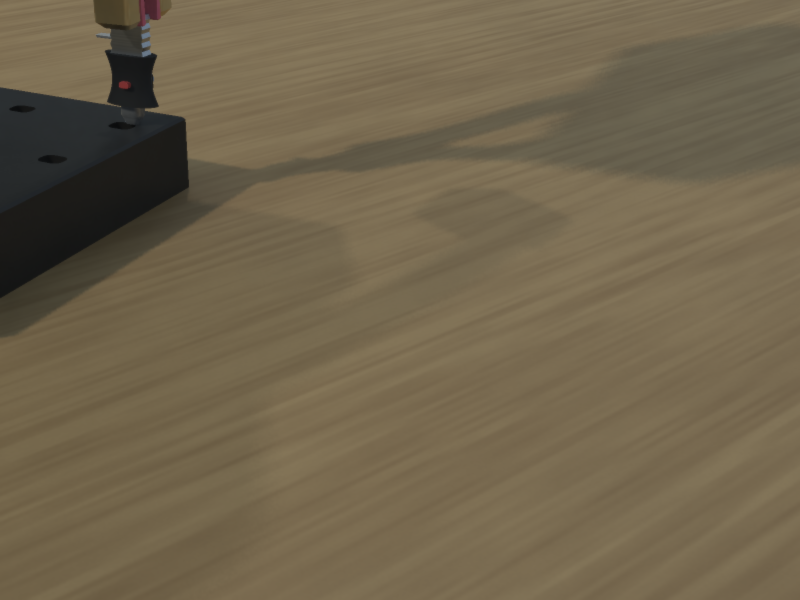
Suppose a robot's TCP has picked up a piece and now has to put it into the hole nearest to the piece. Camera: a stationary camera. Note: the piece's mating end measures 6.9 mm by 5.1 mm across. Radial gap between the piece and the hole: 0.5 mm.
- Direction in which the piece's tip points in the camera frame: [-0.04, 0.92, 0.38]
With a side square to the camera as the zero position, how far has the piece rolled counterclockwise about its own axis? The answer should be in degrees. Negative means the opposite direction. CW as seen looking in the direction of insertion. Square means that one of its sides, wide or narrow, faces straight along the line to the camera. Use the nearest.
-32
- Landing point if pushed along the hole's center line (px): (133, 123)
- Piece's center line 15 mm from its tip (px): (131, 74)
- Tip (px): (133, 123)
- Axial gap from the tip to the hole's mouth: 0 mm
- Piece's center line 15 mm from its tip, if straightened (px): (130, 74)
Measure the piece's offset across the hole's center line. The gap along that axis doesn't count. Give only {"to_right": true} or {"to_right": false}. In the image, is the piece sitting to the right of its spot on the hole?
{"to_right": true}
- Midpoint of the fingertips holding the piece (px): (134, 21)
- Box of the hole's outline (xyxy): [108, 121, 135, 129]
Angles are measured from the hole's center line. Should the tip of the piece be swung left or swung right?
It should be swung right.
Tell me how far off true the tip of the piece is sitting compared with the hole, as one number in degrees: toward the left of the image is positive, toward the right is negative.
2°
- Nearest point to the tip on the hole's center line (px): (122, 124)
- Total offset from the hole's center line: 4 mm
